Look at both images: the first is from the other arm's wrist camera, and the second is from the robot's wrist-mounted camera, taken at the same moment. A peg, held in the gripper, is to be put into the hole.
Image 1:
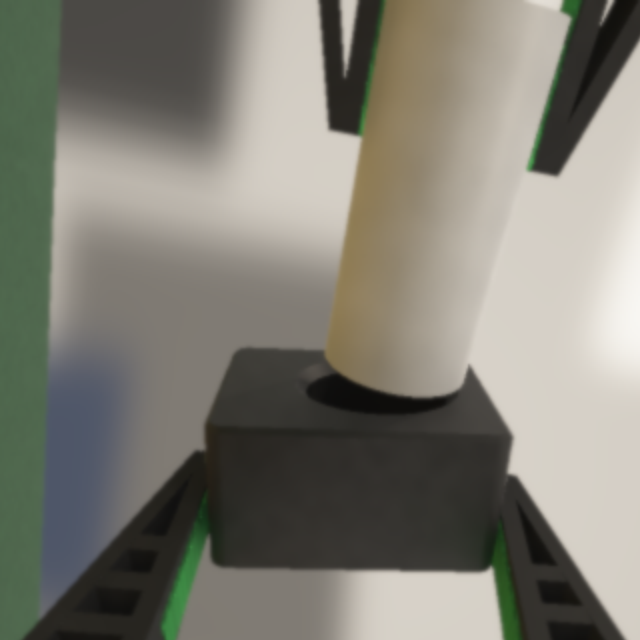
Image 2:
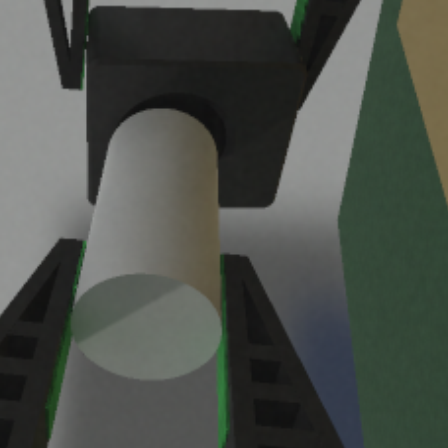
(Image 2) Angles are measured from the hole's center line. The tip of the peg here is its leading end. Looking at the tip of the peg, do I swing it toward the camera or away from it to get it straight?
Toward
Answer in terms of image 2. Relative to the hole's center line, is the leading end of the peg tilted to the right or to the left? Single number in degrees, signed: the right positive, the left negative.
6.1
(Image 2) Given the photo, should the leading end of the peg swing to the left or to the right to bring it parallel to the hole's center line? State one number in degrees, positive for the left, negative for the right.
6.1
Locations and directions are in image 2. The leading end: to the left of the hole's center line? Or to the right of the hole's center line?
Left
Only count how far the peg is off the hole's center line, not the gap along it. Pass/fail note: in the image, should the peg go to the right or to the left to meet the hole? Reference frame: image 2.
To the right
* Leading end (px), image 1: [394, 363]
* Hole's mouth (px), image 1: [377, 383]
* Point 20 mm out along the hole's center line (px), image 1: [384, 273]
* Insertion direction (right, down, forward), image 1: [-0.05, 0.90, 0.44]
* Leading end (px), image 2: [162, 158]
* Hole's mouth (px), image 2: [173, 147]
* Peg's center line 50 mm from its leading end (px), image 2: [147, 306]
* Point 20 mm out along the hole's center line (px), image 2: [180, 202]
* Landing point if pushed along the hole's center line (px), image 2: [161, 147]
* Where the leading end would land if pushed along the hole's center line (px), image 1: [393, 383]
